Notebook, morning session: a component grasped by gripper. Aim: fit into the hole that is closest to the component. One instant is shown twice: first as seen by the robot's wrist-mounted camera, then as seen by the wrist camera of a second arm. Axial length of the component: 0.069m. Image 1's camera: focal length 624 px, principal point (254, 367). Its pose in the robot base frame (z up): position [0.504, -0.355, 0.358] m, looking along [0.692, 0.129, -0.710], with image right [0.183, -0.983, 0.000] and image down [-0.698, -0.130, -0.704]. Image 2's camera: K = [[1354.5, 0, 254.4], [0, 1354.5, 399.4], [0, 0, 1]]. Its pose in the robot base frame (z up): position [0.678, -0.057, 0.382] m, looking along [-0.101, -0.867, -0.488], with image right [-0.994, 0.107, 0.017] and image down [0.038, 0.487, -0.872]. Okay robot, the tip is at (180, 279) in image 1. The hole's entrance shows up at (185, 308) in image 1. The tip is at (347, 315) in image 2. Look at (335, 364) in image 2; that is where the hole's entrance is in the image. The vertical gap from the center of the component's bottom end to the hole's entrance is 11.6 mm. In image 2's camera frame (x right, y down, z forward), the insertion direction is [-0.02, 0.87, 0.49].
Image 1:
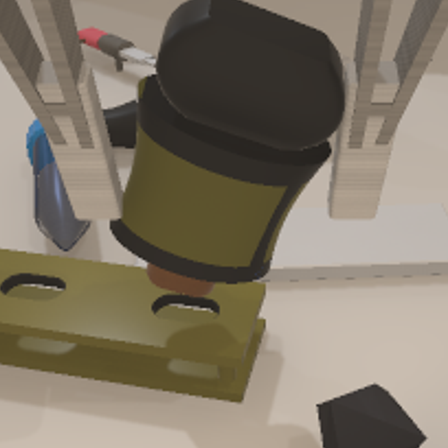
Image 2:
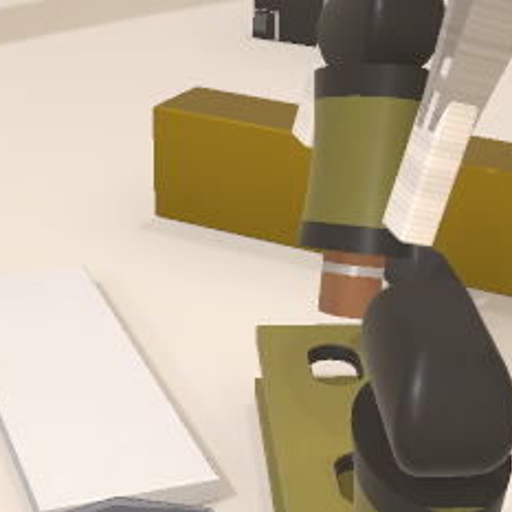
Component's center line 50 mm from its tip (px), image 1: (238, 119)
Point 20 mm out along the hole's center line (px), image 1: (179, 247)
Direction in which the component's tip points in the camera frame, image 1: [-0.32, 0.52, 0.79]
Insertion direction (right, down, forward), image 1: [0.00, 0.70, 0.71]
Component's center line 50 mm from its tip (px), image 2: (373, 73)
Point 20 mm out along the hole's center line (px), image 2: (339, 279)
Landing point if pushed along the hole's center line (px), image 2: (344, 364)
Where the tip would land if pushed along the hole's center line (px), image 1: (183, 312)
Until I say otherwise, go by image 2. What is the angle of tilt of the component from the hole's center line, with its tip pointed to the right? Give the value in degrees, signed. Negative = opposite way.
-3
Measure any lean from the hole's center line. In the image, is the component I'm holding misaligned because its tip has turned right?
No
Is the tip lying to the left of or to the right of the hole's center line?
Right
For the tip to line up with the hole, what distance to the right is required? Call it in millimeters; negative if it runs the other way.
-2
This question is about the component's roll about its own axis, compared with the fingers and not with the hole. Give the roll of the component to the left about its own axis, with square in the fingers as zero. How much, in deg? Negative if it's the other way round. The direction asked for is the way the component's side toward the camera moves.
+3
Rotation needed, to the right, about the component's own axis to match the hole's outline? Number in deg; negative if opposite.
-11
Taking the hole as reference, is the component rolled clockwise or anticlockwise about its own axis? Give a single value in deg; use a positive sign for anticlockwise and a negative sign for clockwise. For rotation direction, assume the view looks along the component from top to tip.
+11
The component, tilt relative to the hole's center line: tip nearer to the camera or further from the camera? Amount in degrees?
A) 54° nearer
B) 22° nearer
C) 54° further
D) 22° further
B
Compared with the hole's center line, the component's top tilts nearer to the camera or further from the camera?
Further
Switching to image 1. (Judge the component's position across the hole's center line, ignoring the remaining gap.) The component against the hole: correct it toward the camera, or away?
away
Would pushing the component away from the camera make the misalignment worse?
No
